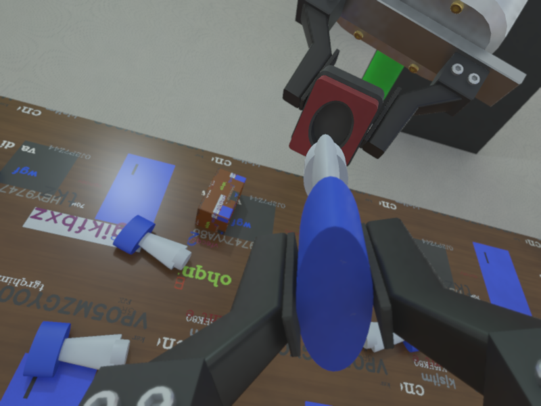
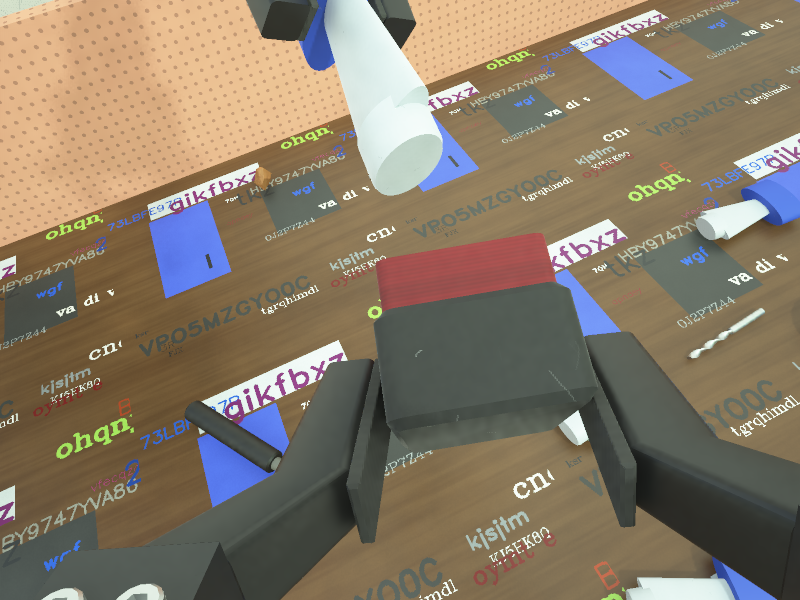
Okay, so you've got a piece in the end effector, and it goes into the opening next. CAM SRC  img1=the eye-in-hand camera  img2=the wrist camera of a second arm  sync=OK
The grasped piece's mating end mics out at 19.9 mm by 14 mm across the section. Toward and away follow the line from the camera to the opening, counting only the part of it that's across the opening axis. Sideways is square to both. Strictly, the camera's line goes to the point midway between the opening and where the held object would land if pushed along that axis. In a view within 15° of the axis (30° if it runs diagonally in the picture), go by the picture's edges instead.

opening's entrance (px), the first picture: [330, 128]
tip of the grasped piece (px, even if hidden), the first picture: [324, 166]
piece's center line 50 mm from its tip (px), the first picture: [331, 262]
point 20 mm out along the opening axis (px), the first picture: [321, 145]
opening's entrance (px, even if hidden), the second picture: [458, 286]
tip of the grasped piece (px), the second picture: [408, 166]
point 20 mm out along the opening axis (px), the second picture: [438, 188]
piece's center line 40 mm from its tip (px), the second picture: [344, 20]
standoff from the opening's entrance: 27.9 mm
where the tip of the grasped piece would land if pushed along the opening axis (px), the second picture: [432, 297]
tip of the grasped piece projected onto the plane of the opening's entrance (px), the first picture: [337, 140]
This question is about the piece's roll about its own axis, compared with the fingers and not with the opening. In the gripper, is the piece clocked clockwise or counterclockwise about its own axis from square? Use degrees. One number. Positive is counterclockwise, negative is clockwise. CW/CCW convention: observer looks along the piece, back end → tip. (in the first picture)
-7
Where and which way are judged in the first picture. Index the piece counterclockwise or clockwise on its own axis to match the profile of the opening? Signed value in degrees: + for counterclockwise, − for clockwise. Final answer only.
-25
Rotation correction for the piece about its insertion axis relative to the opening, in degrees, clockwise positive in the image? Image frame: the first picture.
+25
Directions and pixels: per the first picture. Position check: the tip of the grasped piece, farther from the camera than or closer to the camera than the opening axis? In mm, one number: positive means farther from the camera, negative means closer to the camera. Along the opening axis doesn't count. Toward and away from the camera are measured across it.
3.1
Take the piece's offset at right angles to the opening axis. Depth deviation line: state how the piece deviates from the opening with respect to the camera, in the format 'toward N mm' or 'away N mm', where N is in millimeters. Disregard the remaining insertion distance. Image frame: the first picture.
away 3.1 mm
